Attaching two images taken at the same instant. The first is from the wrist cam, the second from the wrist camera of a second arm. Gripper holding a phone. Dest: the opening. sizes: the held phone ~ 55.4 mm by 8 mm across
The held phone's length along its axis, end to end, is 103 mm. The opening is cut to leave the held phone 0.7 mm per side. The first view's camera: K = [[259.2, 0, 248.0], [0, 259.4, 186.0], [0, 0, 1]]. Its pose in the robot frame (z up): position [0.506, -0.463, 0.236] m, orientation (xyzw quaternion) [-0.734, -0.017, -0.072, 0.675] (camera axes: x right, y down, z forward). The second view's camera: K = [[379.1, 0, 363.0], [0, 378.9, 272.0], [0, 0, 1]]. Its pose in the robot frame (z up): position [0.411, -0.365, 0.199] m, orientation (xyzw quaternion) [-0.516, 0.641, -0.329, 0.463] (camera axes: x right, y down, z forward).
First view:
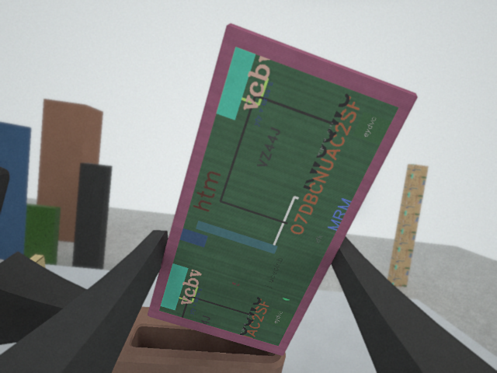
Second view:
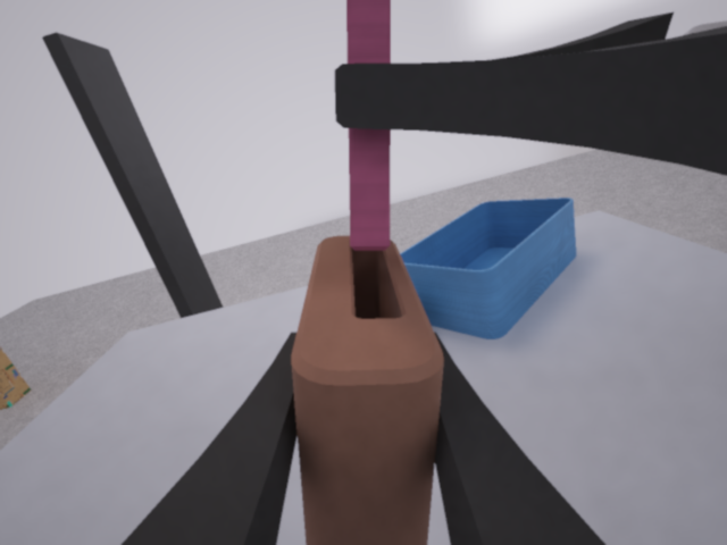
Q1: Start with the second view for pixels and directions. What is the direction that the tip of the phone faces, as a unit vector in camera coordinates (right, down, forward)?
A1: [0.01, 0.98, 0.18]
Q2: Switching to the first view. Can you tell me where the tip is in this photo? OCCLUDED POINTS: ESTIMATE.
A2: [217, 329]
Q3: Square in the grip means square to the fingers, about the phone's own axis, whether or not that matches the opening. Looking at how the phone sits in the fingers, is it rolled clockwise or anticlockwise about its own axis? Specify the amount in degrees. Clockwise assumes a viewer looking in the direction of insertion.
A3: 2° clockwise
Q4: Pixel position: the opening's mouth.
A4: [205, 339]
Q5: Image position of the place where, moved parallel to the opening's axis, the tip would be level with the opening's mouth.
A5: [215, 341]
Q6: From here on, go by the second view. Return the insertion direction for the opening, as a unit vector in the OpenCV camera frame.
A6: [0.00, 0.93, 0.36]
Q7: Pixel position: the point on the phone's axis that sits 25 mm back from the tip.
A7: [372, 141]
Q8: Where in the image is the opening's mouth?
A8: [370, 267]
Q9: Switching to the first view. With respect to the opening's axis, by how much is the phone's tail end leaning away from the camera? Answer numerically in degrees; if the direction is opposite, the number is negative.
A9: 0
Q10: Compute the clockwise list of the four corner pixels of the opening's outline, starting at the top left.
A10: [138, 324], [272, 334], [275, 354], [129, 345]
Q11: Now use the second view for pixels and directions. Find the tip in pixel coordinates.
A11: [372, 238]
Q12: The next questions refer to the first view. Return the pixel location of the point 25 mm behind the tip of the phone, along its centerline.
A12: [236, 280]
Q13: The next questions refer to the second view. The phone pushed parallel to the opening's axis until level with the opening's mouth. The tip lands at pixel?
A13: [372, 261]
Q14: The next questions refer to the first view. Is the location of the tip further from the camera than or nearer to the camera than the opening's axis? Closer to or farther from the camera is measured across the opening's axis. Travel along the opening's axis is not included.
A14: nearer
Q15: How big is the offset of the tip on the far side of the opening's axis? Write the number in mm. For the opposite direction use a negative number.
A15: -0.7
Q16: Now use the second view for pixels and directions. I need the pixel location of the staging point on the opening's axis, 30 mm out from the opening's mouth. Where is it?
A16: [371, 148]
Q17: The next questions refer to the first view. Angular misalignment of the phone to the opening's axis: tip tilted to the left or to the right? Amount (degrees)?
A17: 11° left
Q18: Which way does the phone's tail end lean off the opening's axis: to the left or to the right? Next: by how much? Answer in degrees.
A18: 11° right
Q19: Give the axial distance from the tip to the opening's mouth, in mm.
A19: 6.7
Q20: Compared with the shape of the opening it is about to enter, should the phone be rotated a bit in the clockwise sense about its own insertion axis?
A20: No
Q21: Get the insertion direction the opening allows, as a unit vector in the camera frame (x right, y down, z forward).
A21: [-0.14, 0.93, 0.33]
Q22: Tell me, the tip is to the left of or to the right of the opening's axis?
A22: right
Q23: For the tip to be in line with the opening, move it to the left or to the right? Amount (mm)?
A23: 4.2 mm left
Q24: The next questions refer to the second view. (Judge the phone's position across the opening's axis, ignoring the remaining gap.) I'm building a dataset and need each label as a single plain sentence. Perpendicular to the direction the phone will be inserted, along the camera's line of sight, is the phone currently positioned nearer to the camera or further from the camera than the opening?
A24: It is positioned further from the camera.
